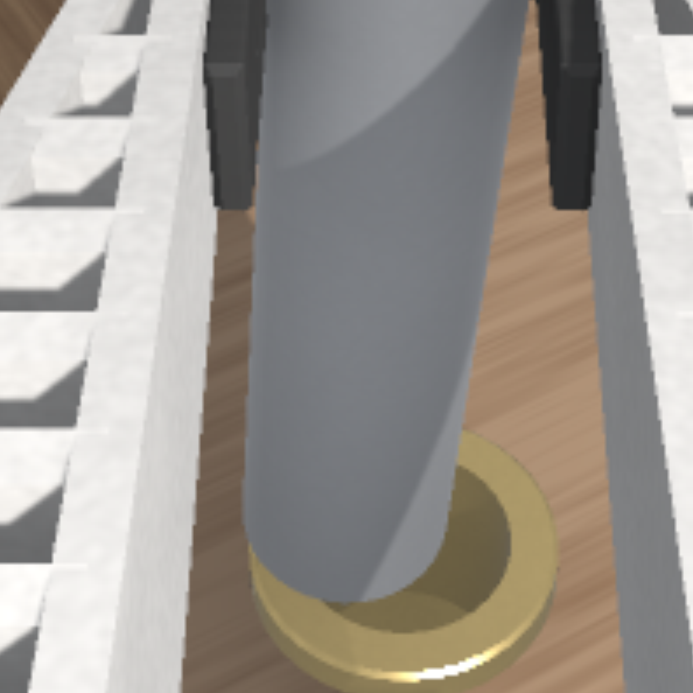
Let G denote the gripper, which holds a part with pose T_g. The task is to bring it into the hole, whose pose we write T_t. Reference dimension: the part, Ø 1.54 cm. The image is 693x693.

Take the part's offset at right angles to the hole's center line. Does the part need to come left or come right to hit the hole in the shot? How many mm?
Right, 4.4 mm

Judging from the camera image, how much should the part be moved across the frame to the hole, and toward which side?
4.4 mm toward the right

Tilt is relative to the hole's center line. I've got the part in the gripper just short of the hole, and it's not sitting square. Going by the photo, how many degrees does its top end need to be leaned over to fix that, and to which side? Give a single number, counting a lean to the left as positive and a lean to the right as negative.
4°

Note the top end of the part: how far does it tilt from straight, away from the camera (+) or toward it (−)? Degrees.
-3°

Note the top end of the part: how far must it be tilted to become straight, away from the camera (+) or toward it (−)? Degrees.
3°
